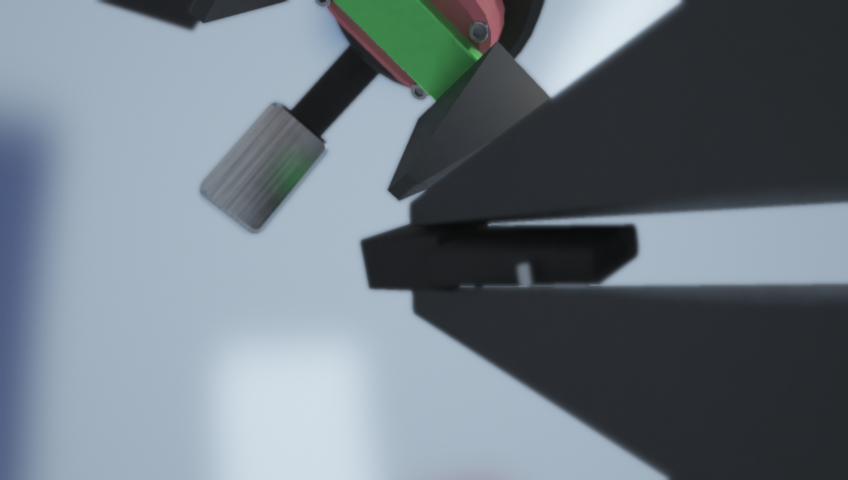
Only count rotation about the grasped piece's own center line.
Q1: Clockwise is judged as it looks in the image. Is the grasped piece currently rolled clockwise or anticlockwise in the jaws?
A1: Anticlockwise

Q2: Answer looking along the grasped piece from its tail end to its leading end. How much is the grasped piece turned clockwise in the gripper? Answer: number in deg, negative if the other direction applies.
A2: -14

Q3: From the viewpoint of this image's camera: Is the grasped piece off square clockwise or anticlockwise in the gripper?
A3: Anticlockwise
